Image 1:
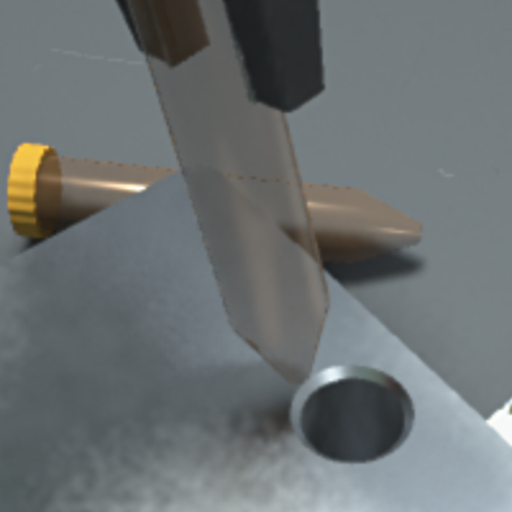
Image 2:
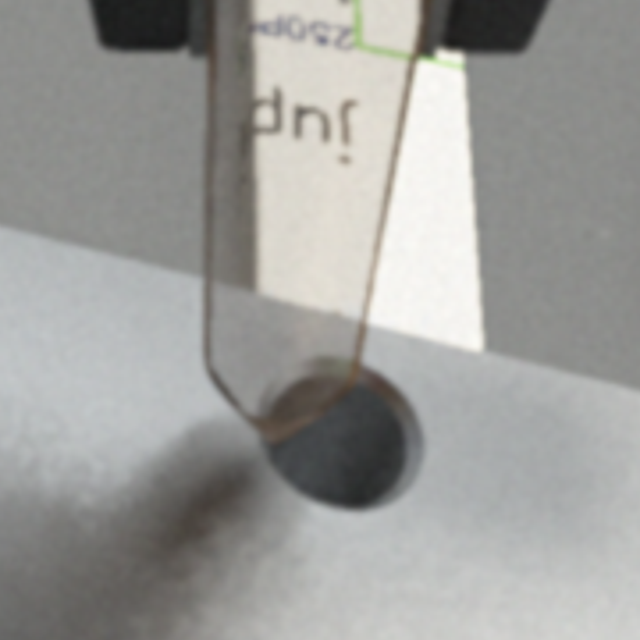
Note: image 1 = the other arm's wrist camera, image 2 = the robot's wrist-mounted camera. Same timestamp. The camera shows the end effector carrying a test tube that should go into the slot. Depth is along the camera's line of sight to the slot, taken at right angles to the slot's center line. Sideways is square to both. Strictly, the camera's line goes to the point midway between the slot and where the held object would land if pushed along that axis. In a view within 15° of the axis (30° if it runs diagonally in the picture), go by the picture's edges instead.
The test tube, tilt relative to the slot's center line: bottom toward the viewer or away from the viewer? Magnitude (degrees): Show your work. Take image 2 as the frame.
Bottom at (274, 426)
30 mm back along its center line: (294, 226)
If it were straight, that would be at (382, 227)
The difference has a component of 36.9 px toward the viewer
At about 9.88 px/mm, that's 36.9 / 9.88 = 3.7 mm
Its top leans asin(3.7 / 30) = 7° that way, so its bottom points away from the viewer
=> 7° away
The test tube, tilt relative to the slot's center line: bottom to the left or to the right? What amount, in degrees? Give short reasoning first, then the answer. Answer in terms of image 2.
Bottom at (274, 426)
30 mm back along its center line: (294, 226)
If it were straight, that would be at (382, 227)
The difference has a component of 76.0 px to the left
At about 12.69 px/mm, that's 76.0 / 12.69 = 6.0 mm
Its top leans asin(6.0 / 30) = 12° that way, so its bottom points to the right
=> 12° right
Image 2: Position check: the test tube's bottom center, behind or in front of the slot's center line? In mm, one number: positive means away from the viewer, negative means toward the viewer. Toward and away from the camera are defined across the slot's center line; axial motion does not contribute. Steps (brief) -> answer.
Image 2: bottom at (274, 426), slot at (341, 432)
Image 1: bottom at (298, 376), slot at (352, 413)
Let g be the gap along the axis, d the offset away from image 2's camera, and s the offset to the right in image 2
s ≈ -6.1 mm
In image 2 it looks -3.0 mm out along the axis: 0.6 g + 0.8 d + 0.03 s = -3.0
In image 1 it looks -8.0 mm across the axis (right is positive): 0.95 d + 0.32 s = -8.0
Solving: g = 3.8 mm, d = -6.4 mm
=> -6.4
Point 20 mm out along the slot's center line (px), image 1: (353, 322)
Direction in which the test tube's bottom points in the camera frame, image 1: [0.17, 0.66, 0.73]
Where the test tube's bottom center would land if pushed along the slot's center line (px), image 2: (263, 446)
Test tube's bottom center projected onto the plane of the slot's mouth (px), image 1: (298, 392)
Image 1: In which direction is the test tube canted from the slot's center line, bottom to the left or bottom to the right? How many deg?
10° right
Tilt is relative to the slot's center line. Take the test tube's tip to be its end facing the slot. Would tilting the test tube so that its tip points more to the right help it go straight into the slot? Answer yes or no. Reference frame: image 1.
no
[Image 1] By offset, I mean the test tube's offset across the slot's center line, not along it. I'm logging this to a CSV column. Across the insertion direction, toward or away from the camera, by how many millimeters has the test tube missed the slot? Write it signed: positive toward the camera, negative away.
-4.0
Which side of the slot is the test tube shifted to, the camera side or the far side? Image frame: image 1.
The far side, 4.0 mm.
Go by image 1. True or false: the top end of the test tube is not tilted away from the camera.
False
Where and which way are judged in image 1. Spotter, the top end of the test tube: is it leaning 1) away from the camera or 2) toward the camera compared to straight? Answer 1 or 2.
1
